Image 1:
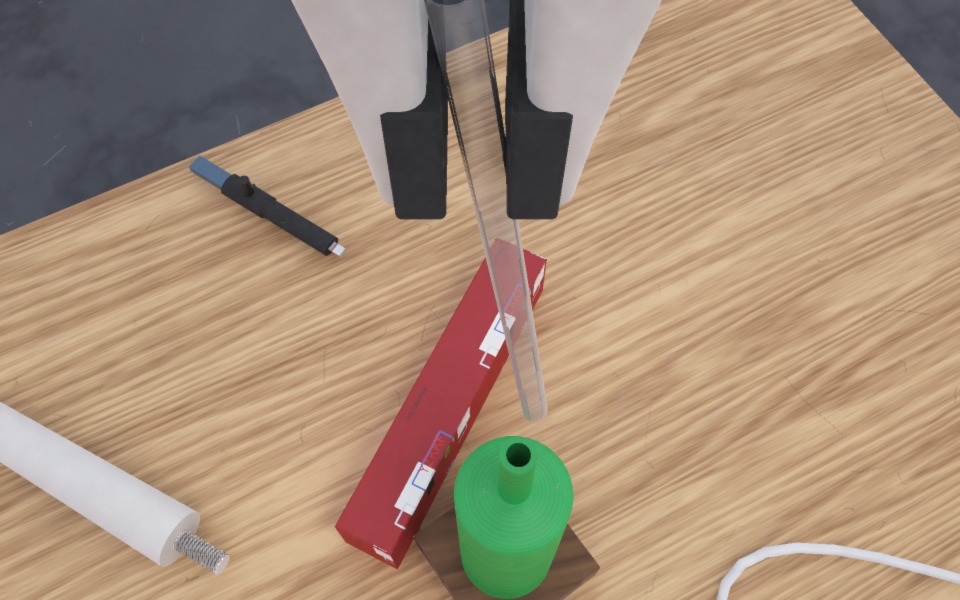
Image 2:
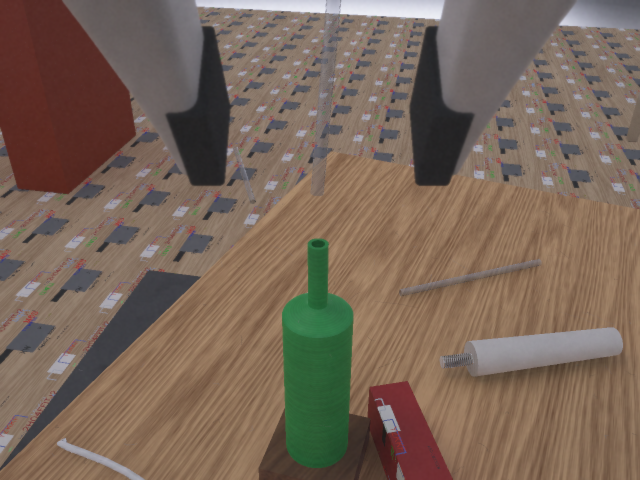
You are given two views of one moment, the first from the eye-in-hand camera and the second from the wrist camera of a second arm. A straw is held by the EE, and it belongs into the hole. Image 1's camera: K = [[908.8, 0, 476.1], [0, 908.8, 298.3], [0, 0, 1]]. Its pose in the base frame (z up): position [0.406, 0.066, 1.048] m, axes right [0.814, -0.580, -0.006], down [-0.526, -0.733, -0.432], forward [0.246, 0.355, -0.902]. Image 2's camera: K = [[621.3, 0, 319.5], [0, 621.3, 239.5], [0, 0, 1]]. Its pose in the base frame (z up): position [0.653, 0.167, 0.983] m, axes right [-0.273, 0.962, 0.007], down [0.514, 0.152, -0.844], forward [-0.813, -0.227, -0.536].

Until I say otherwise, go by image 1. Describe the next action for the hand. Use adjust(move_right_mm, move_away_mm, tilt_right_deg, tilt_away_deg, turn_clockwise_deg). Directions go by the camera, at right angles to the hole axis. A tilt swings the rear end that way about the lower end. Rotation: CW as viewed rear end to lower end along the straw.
adjust(-2.1, -2.7, 6, 2, 0)
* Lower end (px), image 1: (535, 409)
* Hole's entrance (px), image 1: (518, 454)
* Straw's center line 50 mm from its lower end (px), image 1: (515, 312)
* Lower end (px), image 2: (317, 193)
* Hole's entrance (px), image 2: (318, 243)
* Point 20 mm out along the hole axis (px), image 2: (318, 201)
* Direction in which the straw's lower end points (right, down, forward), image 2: [-0.08, 0.88, 0.46]
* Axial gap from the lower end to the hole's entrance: 25.2 mm
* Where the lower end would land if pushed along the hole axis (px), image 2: (316, 248)
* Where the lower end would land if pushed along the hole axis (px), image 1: (529, 445)
